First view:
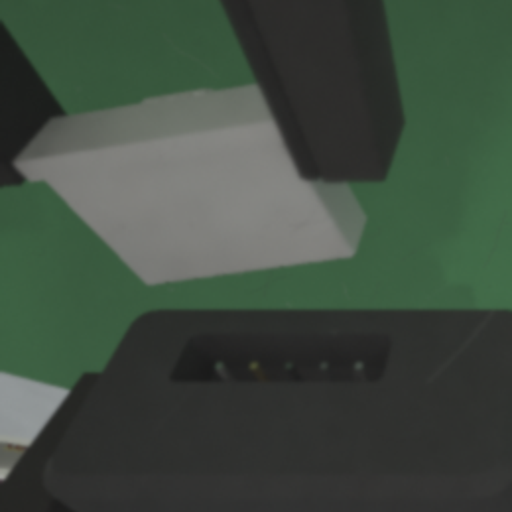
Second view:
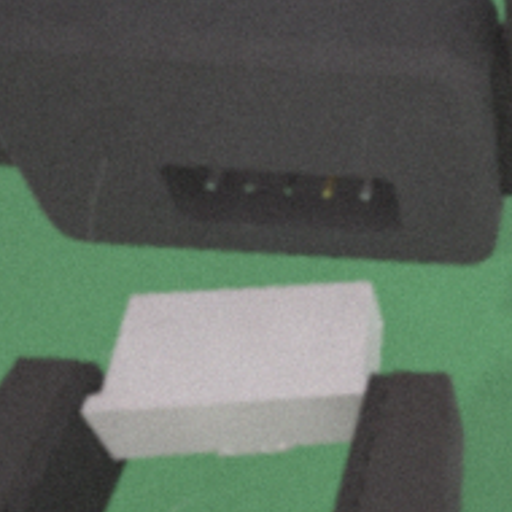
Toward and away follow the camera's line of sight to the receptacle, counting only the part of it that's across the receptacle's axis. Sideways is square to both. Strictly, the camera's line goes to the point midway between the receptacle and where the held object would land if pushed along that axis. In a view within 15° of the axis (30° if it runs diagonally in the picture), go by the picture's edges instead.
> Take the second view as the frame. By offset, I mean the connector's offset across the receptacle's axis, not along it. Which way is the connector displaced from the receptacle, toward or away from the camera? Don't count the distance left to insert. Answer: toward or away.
away
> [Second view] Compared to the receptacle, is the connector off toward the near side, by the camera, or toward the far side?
Toward the far side, 4.7 mm.
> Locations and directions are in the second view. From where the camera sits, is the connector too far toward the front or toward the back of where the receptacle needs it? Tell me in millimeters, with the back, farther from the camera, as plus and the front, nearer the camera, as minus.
+4.7 mm
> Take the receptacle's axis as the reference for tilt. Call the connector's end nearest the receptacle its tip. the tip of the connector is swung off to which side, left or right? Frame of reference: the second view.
left
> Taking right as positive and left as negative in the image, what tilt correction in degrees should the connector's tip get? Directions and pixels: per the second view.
7°
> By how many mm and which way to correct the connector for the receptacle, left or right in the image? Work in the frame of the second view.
2.0 mm left
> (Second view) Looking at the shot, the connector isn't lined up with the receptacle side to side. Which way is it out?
Right
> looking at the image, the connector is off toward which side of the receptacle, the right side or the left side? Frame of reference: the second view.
the right side
